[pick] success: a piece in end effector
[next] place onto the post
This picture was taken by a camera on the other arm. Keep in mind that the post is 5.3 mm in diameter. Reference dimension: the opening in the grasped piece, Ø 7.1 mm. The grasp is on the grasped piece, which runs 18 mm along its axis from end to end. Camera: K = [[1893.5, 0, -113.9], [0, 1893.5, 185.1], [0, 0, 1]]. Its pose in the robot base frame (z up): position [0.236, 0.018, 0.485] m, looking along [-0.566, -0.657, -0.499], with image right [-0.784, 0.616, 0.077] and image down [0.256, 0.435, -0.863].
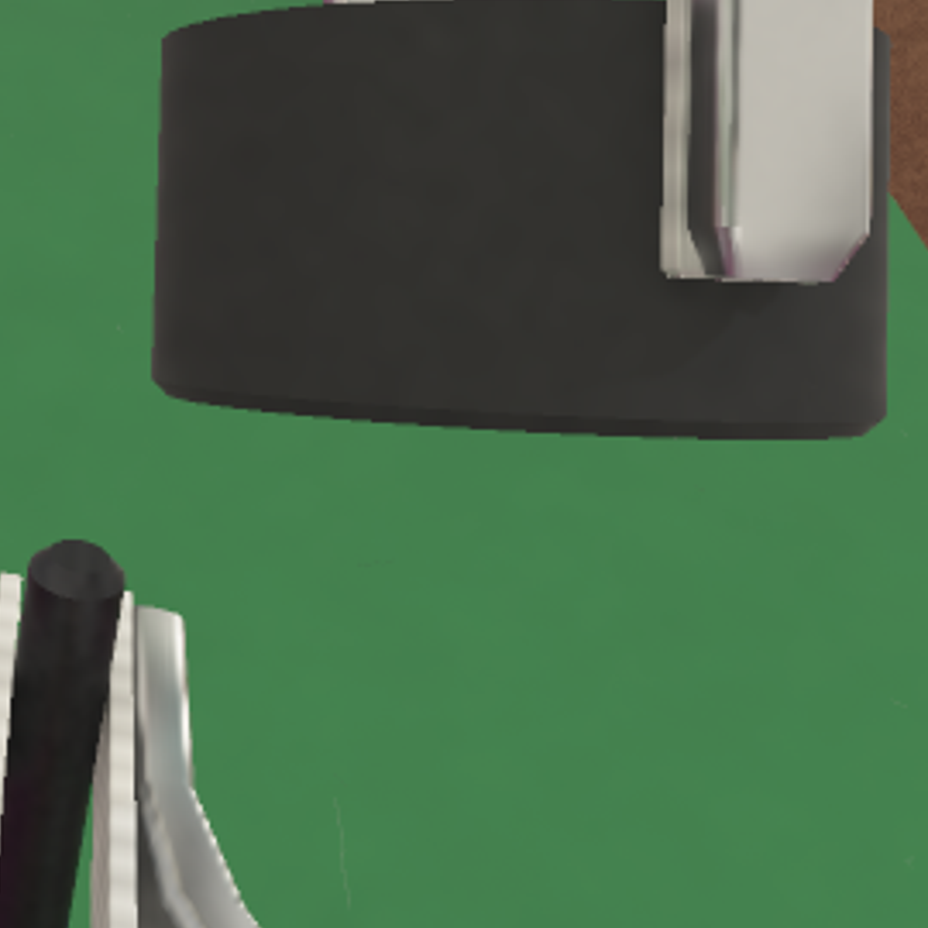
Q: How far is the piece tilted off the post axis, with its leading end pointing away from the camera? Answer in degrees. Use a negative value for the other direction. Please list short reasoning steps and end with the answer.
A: If it were straight, the piece would be seen about 65° from end-on
It's seen about 87° from end-on
Its tail end leans 87 - 65 = 22° away from the camera, so its leading end points towards the camera
Answer: -22

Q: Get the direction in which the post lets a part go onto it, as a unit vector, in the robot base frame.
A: [0.10, 0.10, -0.99]

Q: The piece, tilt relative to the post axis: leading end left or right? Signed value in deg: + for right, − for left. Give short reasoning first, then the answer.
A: Leading end at (497, 409)
10 mm back along its center line: (501, 212)
If it were straight, that would be at (541, 228)
The difference has a component of 34.4 px left
At about 21.03 px/mm, that's 34.4 / 21.03 = 1.6 mm
Its tail end leans asin(1.6 / 10) = 9° that way, so its leading end points right
Answer: 9

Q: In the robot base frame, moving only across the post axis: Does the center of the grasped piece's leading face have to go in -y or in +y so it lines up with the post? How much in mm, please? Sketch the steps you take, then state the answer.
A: Move right ≈ -19.4 mm, along [-0.57, 0.82, 0.02]
Move away from the camera ≈ -3.3 mm, along [-0.82, -0.56, -0.14]
y: -19.4 × 0.82 + -3.3 × -0.56 = -14.1 mm
Answer: -y, 14.1 mm

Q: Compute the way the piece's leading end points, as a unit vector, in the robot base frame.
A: [0.31, 0.44, -0.84]

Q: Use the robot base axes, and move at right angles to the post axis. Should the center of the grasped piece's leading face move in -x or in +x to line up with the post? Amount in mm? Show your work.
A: Move right ≈ -19.4 mm, along [-0.57, 0.82, 0.02]
Move away from the camera ≈ -3.3 mm, along [-0.82, -0.56, -0.14]
x: -19.4 × -0.57 + -3.3 × -0.82 = 13.8 mm
Answer: +x, 13.8 mm

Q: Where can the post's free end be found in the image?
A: (79, 555)

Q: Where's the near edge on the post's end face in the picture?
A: (73, 571)

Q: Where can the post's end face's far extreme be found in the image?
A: (85, 540)

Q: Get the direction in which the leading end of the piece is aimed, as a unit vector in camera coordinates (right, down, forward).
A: [-0.04, 1.00, -0.05]

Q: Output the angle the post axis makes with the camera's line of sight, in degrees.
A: 58°

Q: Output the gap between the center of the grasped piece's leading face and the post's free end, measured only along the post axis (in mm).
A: 12.1 mm

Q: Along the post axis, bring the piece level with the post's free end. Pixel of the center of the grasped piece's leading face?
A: (448, 610)
